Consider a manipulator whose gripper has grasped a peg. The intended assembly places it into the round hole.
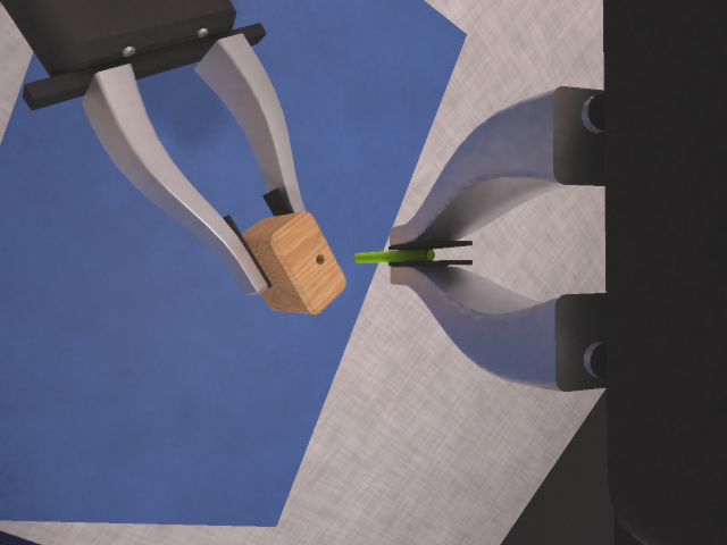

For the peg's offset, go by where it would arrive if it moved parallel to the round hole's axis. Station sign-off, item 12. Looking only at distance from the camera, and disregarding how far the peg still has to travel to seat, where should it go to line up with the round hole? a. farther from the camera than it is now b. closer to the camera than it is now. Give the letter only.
b
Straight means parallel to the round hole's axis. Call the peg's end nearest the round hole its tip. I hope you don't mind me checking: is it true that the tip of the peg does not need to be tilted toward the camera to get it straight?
No
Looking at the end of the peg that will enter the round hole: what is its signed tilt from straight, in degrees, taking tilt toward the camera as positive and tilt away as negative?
-11°
